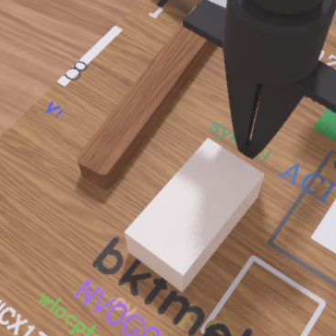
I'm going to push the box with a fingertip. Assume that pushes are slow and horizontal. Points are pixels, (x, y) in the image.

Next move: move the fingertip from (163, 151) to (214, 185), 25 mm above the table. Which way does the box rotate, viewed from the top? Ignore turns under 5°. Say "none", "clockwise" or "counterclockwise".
clockwise
